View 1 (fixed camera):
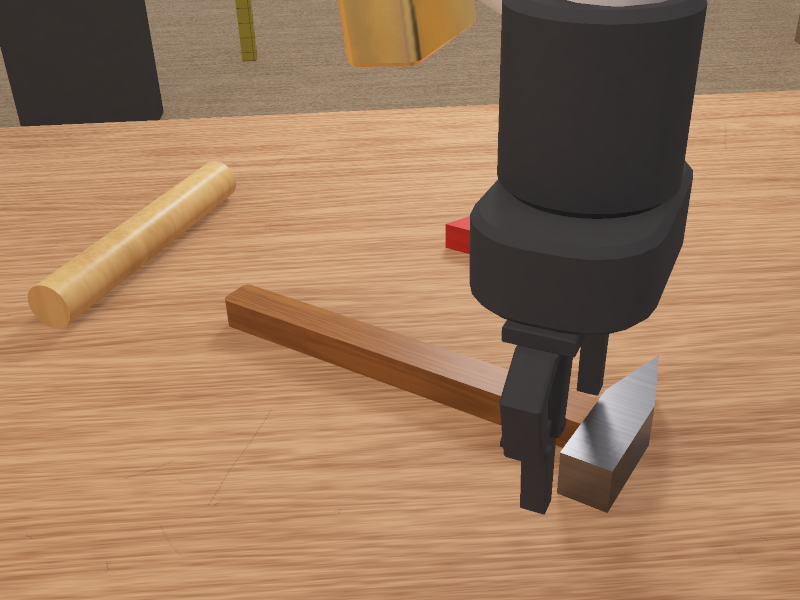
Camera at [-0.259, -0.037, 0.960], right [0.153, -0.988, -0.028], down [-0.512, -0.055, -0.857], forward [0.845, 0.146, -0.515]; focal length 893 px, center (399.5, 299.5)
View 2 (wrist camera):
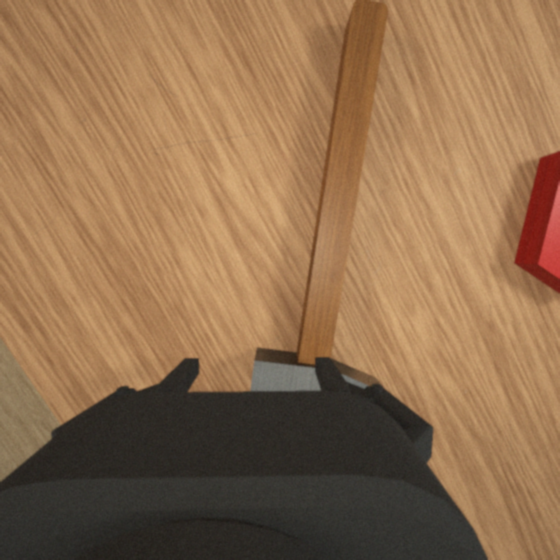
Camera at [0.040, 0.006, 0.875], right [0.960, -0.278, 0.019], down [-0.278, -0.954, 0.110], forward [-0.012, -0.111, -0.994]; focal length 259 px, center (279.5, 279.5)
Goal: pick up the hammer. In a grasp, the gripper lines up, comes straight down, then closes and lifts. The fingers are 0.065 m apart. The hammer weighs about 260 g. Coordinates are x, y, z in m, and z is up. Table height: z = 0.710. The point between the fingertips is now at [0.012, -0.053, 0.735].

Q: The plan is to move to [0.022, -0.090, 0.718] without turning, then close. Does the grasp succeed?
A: No
